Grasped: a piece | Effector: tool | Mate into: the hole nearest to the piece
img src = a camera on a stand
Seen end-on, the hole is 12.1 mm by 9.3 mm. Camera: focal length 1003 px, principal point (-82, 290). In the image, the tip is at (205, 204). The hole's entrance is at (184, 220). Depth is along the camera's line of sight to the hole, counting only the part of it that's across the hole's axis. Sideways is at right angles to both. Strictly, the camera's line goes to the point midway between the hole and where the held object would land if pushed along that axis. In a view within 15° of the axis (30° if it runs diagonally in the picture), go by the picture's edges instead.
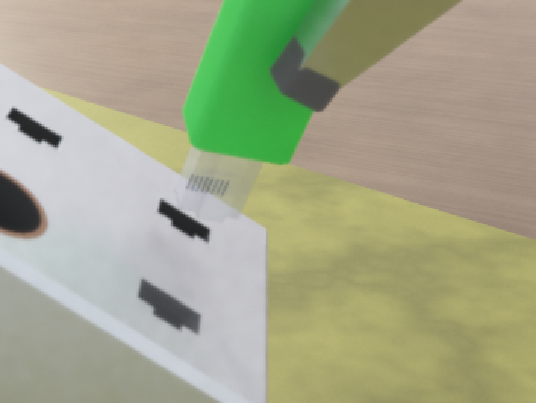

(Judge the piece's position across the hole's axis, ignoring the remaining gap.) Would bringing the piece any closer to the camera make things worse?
Yes
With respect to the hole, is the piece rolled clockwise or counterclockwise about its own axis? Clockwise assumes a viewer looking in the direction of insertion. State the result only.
Counterclockwise
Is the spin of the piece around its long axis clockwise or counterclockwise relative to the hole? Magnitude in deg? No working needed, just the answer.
Counterclockwise, 15°
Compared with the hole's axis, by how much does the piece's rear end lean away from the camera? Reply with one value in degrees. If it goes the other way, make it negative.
-11
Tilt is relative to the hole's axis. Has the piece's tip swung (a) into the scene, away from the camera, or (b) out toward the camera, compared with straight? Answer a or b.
a
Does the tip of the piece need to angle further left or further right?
Further left
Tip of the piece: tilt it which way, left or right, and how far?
13° to the left
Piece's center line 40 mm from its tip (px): (287, 10)
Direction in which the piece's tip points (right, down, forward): [-0.16, 0.75, 0.64]
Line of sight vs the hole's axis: 68°
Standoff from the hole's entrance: 8.0 mm
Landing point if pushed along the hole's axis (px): (181, 235)
